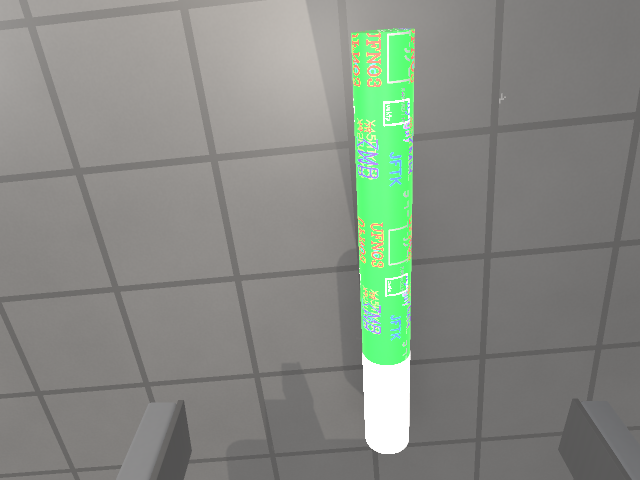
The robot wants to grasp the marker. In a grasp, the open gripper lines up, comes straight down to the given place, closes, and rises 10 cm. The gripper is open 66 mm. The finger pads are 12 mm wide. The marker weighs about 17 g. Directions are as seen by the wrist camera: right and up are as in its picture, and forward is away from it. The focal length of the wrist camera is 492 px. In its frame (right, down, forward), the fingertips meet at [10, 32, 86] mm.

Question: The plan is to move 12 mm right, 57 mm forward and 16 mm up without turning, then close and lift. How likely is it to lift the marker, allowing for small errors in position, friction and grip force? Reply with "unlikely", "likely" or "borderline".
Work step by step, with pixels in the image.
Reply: Open fingertips: [282, 296] and [508, 295]
Their height above the table: 20 mm
Way in: clear.
Between the pads: nothing. They close 4 mm short of it.
Answer: unlikely
